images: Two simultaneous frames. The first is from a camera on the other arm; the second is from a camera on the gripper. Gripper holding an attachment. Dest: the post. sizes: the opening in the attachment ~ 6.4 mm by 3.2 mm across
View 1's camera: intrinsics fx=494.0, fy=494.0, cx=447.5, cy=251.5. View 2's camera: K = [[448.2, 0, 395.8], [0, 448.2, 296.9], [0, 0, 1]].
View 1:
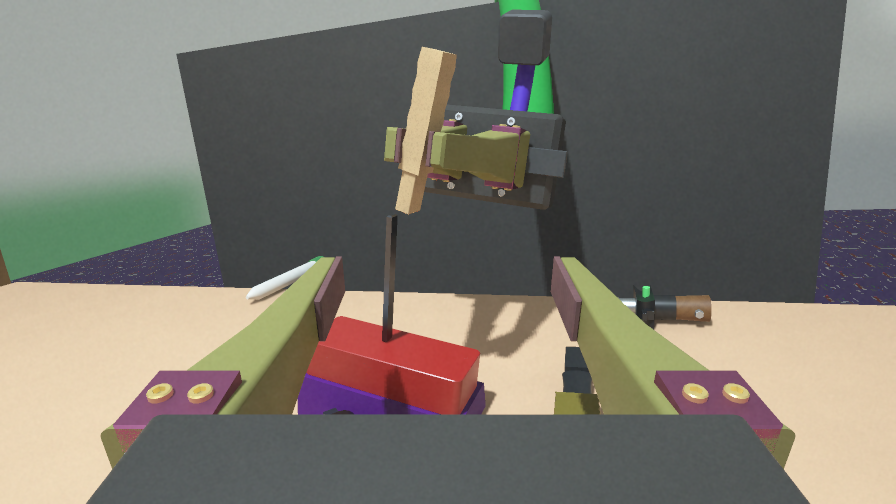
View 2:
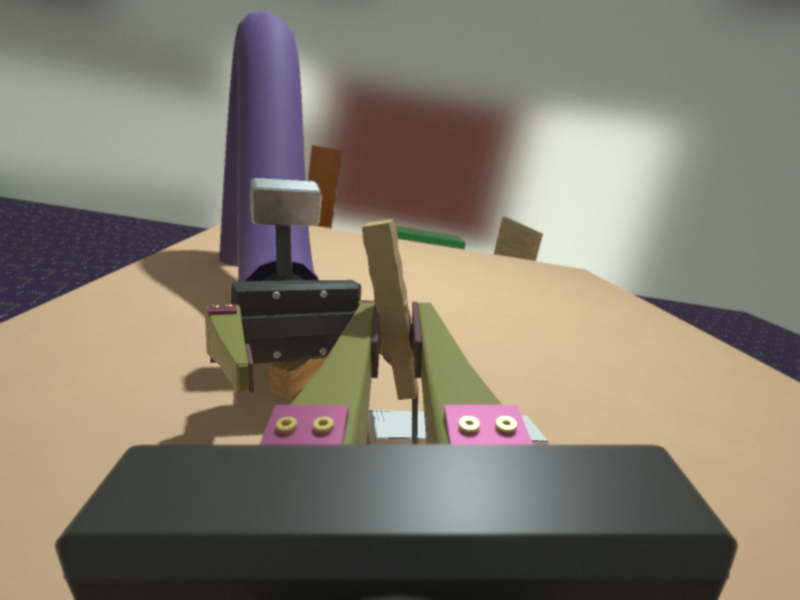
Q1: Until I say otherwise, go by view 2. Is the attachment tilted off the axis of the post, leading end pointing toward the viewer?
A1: Yes
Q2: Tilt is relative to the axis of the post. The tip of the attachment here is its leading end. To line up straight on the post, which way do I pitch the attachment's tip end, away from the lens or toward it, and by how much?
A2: Away from the lens, 2°
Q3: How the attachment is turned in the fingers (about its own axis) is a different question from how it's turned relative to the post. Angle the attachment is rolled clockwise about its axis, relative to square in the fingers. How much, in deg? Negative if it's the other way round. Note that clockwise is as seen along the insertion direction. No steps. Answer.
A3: 8
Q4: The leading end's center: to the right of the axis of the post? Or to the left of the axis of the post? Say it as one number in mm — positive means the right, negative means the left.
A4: -2.9
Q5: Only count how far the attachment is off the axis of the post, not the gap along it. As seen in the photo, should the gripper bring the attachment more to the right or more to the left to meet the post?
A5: It should bring it more to the right.
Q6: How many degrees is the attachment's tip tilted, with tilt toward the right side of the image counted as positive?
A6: 10°
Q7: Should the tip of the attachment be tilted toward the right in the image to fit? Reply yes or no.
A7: no
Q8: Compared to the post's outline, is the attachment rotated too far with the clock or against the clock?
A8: with
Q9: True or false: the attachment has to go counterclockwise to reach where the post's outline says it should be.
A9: True.
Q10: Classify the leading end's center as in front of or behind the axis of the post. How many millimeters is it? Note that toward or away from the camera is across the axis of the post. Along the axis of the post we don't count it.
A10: In front, 9.9 mm
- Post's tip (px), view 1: [392, 214]
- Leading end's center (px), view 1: [407, 210]
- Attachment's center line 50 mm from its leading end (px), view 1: [429, 103]
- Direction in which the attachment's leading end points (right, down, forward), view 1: [-0.22, 0.90, 0.38]
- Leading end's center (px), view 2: [408, 393]
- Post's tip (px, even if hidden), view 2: [415, 383]
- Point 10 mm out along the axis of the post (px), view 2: [415, 363]
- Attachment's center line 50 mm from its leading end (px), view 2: [387, 278]
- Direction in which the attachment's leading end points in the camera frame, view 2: [0.17, 0.95, 0.26]
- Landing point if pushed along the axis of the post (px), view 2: [408, 395]
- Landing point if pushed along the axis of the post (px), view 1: [407, 211]
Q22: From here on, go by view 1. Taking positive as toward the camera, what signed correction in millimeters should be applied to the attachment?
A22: +7.4 mm
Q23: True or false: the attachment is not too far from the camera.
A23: False
